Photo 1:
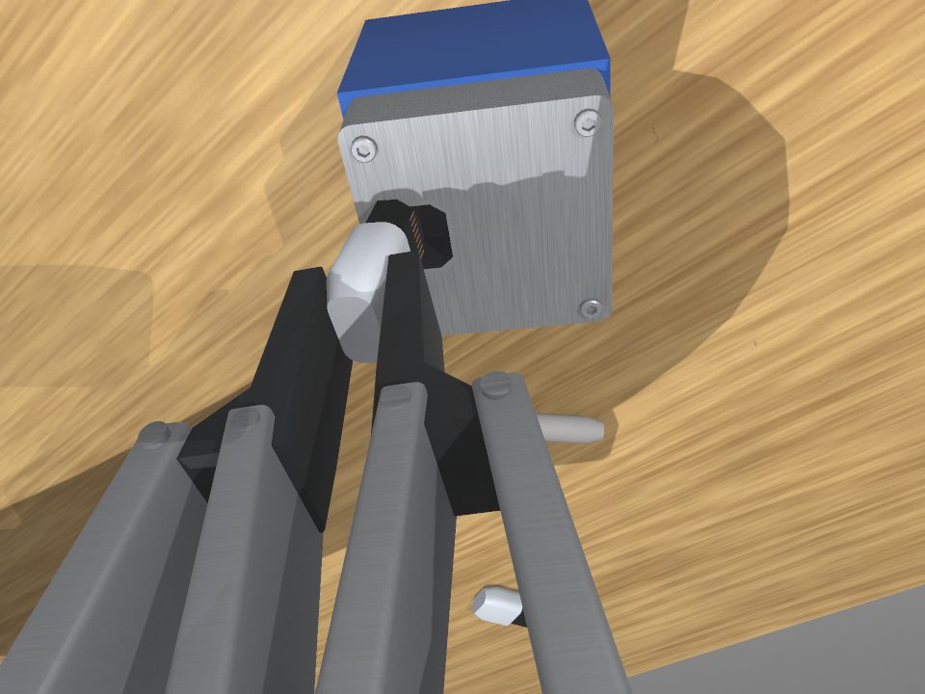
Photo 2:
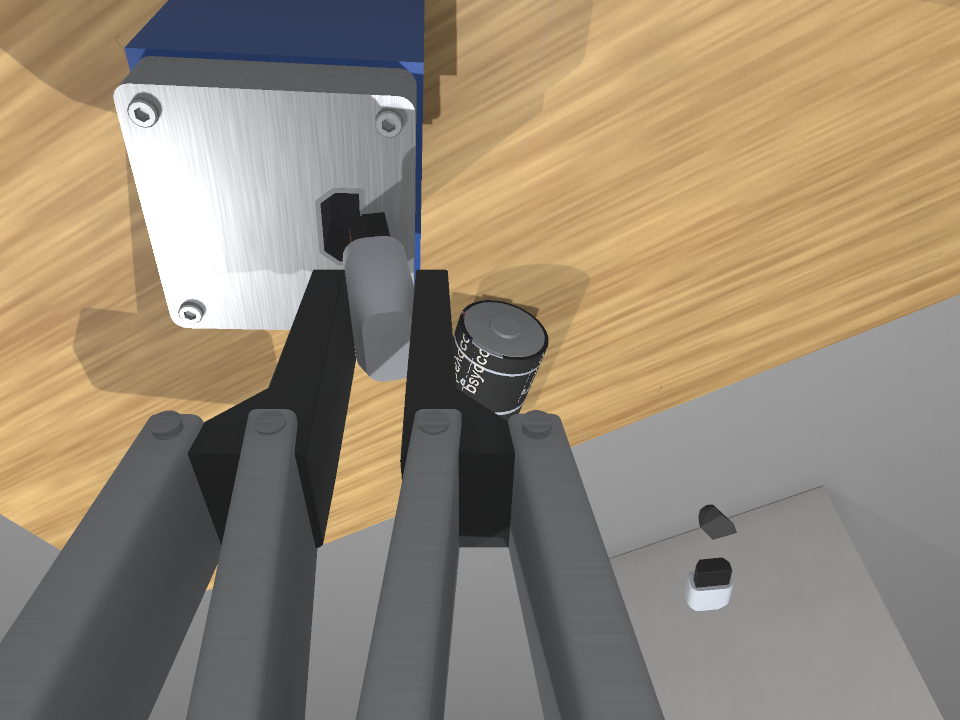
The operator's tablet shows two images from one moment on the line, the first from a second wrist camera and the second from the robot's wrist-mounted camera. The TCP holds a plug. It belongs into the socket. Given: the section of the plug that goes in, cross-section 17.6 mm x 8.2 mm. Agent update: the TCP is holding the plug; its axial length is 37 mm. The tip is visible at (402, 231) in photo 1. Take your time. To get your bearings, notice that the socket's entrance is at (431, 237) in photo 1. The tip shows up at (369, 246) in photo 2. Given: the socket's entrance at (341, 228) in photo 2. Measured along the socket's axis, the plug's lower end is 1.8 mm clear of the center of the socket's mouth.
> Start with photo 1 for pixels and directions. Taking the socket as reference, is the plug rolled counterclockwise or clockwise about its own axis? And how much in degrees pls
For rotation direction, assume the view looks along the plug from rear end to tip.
3° counterclockwise
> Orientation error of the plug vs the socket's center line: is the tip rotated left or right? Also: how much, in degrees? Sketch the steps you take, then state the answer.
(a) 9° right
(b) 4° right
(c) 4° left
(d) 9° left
Tip at (402, 231)
30 mm back along its center line: (367, 310)
If it were straight, that would be at (390, 309)
The difference has a component of 23.2 px left
At about 4.84 px/mm, that's 23.2 / 4.84 = 4.8 mm
Its rear end leans asin(4.8 / 30) = 9° that way, so its tip points right
=> a
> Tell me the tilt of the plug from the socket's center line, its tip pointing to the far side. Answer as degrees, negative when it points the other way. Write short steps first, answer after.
Tip at (402, 231)
30 mm back along its center line: (367, 310)
If it were straight, that would be at (390, 309)
The difference has a component of 5.3 px to the far side
At about 3.75 px/mm, that's 5.3 / 3.75 = 1.4 mm
Its rear end leans asin(1.4 / 30) = 3° that way, so its tip points to the near side
=> -3
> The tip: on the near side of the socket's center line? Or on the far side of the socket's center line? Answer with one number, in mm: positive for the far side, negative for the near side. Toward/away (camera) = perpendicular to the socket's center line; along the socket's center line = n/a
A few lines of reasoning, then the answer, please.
Photo 1: tip at (402, 231), socket at (431, 237)
Photo 2: tip at (369, 246), socket at (341, 228)
Let g be the gap along the axis, d the offset away from photo 1's camera, and s the offset to the right in photo 1
s ≈ -7.1 mm
In photo 1 it looks -0.7 mm out along the axis: 0.54 g + 0.84 d + 0.03 s = -0.7
In photo 2 it looks 2.9 mm out along the axis: 0.52 g - 0.85 d - 0.07 s = 2.9
Solving: g = 1.8 mm, d = -1.7 mm
=> -1.7
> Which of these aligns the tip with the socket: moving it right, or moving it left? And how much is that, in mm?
7.1 mm right
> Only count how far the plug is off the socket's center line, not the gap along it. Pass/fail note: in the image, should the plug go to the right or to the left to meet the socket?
To the right
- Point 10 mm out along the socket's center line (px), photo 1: (429, 260)
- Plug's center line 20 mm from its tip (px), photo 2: (379, 297)
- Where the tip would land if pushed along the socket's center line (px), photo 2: (369, 242)
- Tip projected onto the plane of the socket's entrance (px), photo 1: (403, 227)
